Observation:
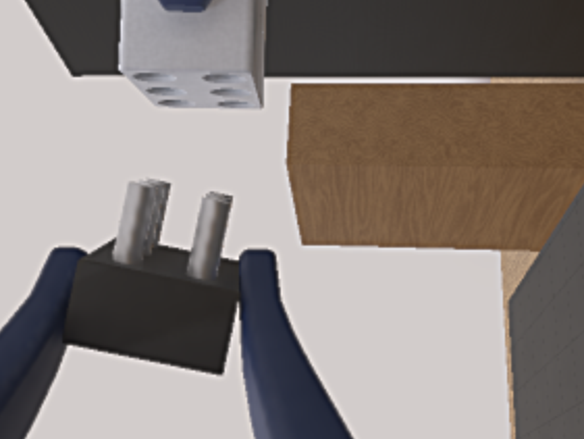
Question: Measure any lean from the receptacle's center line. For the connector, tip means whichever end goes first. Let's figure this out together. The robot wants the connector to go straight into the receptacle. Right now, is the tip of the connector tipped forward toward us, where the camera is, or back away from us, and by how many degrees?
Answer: Forward toward us, 7 degrees.

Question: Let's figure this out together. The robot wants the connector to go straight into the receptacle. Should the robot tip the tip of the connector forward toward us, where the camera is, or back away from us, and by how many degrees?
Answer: Back away from us, 7 degrees.

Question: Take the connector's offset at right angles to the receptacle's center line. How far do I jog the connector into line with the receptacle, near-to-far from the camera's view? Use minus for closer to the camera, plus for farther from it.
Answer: +7.5 mm

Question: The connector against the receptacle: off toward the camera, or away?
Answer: toward the camera

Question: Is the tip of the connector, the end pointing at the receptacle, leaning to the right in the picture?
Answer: Yes

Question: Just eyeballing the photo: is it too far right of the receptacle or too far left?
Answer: It's too far left.

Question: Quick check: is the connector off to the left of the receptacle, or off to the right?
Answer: It's off to the left.

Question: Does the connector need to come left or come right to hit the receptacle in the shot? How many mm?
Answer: Right, 1.7 mm
